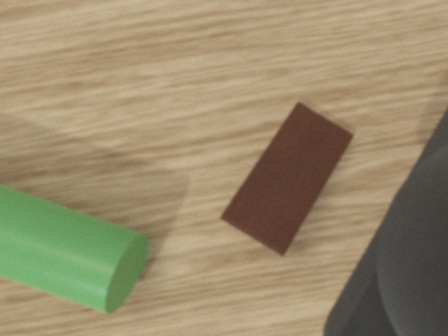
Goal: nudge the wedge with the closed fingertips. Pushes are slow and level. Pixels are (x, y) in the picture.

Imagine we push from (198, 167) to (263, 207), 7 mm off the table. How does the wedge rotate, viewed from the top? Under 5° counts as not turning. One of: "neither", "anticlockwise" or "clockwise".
anticlockwise
